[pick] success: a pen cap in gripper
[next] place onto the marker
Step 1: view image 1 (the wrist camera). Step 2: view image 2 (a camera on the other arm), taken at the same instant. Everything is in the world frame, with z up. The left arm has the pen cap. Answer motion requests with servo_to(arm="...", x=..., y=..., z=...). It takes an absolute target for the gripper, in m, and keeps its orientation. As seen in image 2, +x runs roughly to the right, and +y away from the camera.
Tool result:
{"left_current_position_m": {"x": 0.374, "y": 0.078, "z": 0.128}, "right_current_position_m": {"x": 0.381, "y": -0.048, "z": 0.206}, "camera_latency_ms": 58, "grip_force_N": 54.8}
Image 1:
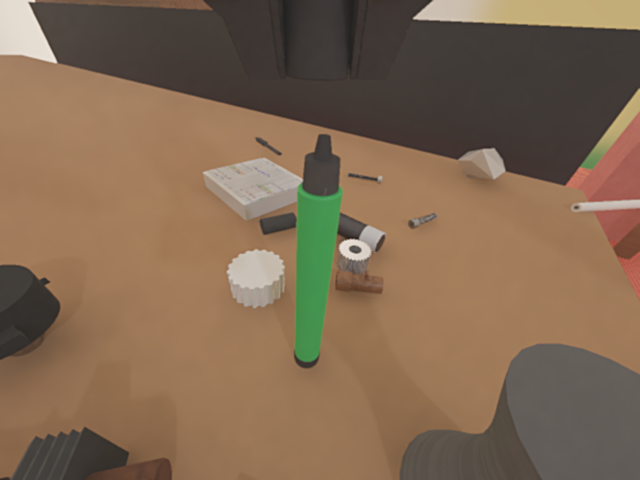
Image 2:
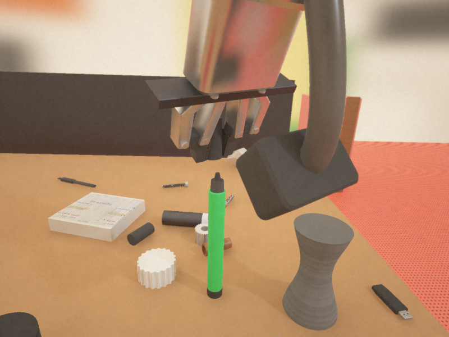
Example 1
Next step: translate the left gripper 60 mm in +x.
servo_to(arm="left", x=0.434, y=0.078, z=0.128)
